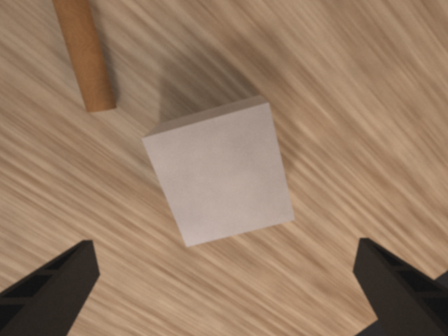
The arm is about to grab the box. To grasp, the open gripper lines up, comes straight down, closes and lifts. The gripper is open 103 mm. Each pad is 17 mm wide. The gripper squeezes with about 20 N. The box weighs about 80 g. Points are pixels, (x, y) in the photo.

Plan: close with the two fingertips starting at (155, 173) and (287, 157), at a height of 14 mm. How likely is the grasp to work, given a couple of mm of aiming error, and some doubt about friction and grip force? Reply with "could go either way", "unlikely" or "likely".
likely
